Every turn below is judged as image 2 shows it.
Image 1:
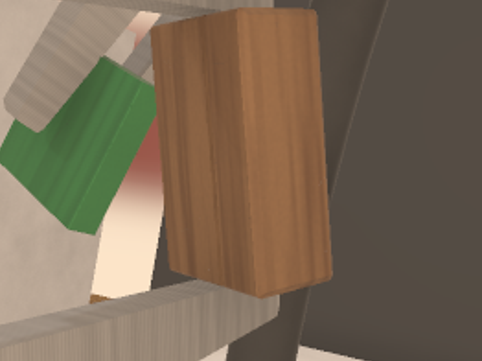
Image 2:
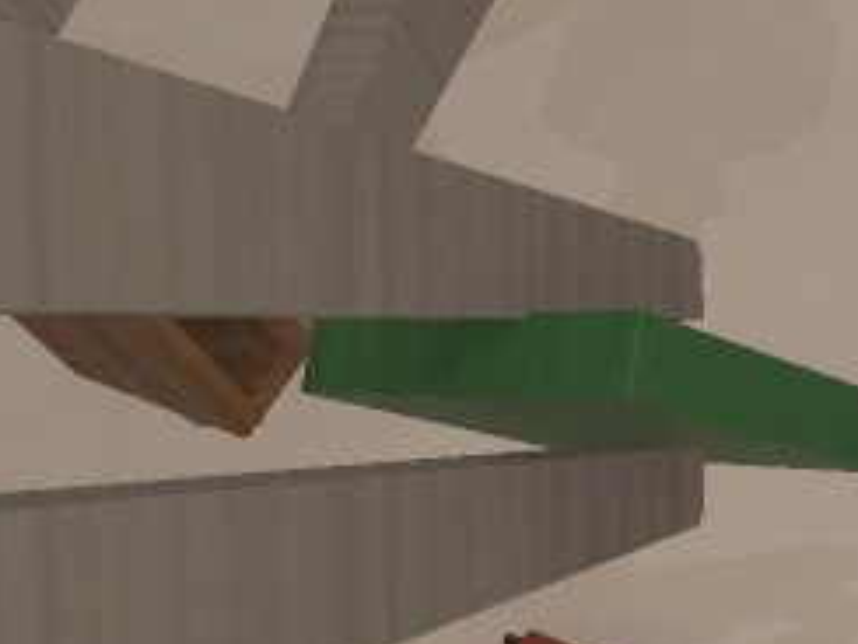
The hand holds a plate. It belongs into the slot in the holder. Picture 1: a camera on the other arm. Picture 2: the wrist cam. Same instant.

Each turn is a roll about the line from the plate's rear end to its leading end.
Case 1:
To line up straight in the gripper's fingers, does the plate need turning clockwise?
no

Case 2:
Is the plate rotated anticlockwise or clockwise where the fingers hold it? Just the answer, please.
clockwise
